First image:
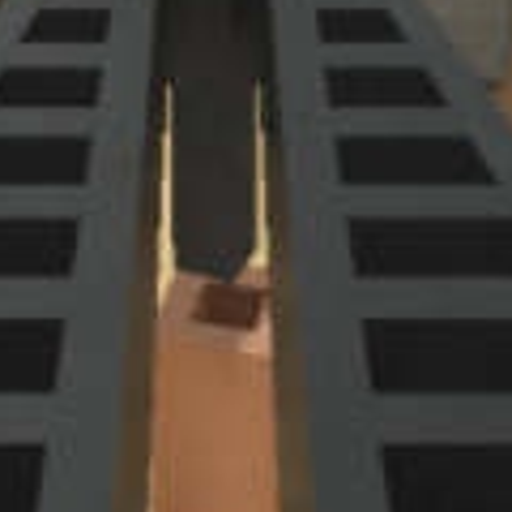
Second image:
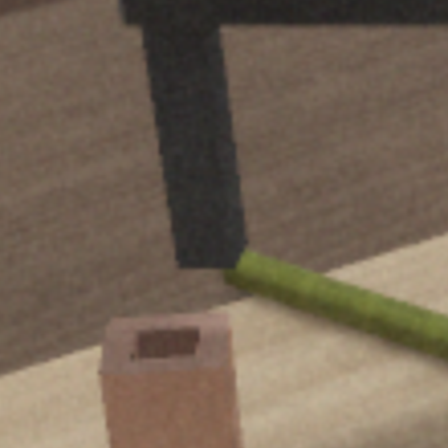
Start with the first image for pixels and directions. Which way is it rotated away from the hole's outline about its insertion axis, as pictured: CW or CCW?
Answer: CW

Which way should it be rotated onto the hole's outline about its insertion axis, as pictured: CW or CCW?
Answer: CCW

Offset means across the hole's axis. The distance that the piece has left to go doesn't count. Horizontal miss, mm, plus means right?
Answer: -1.6 mm

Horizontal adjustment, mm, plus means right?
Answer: 1.6 mm

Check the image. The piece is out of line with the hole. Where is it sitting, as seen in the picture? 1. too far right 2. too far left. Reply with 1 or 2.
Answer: 2

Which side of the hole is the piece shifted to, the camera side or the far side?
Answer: The camera side, 7.0 mm.

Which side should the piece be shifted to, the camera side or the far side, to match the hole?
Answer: The far side, 7.0 mm.

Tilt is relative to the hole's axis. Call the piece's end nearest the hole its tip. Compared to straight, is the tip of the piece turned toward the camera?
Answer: Yes
